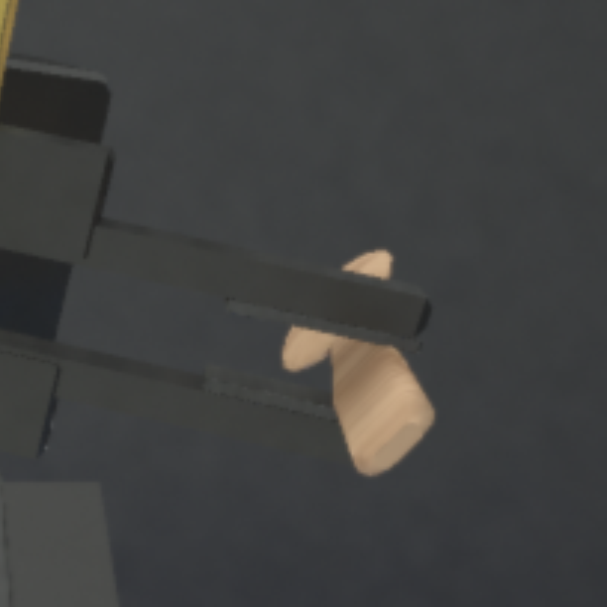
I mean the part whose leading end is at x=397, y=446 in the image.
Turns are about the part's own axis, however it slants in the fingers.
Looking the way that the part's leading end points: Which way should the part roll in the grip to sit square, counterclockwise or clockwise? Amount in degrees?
27° clockwise
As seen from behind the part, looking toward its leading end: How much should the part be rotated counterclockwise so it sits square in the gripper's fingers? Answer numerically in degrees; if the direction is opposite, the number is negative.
-27
